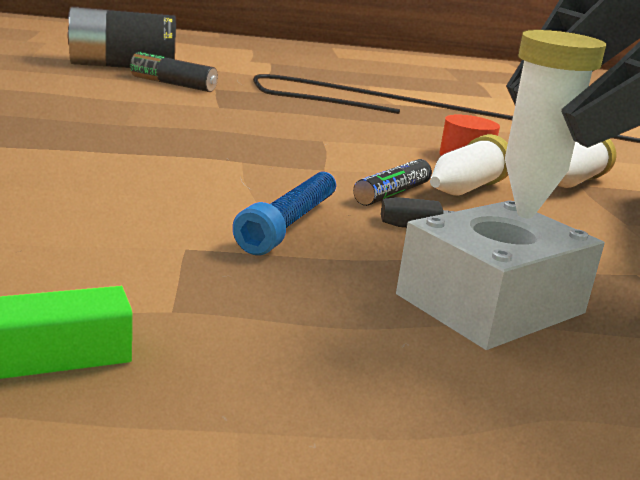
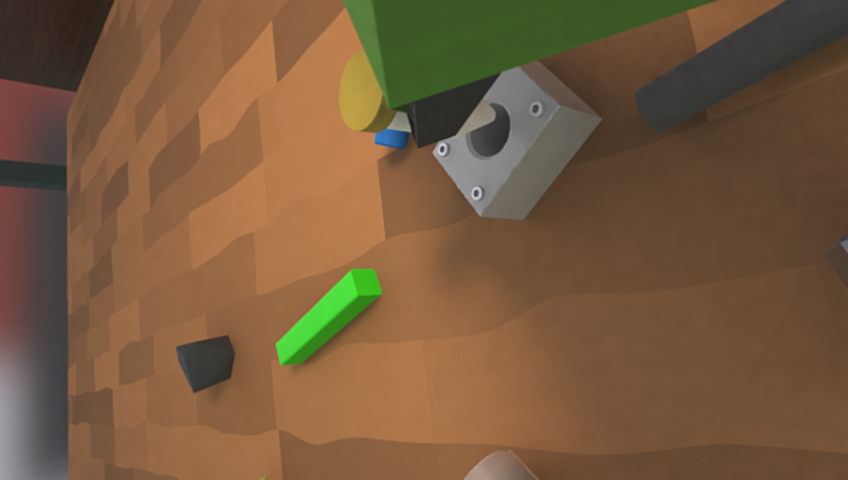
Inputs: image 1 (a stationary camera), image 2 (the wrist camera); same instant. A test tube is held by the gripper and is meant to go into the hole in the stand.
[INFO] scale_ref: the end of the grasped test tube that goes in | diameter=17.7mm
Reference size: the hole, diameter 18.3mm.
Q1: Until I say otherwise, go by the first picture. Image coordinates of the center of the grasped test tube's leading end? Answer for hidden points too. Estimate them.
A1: (525, 215)

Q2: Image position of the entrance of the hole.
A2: (505, 229)

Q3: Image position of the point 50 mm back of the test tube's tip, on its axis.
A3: (563, 41)

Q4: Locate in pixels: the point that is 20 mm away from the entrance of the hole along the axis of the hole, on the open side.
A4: (520, 163)

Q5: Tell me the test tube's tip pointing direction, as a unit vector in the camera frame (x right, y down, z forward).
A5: [-0.08, 0.90, 0.43]

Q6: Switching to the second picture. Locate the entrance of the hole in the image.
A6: (487, 129)

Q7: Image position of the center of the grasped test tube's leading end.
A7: (490, 115)

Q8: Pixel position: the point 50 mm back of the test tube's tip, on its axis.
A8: (362, 90)

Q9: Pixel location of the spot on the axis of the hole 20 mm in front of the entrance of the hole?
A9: (444, 119)

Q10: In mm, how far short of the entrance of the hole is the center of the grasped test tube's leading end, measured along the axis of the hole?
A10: 4.1 mm

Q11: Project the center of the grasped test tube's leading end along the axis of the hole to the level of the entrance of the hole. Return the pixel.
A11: (498, 117)

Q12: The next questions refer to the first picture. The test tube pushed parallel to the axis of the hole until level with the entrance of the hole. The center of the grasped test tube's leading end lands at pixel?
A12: (522, 228)

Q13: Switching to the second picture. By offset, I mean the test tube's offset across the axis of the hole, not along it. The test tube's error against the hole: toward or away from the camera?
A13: Toward

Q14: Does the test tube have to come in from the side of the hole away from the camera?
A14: No

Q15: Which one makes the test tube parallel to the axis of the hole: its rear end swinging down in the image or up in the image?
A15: up

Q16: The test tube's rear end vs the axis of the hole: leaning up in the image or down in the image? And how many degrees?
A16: down, 3 degrees
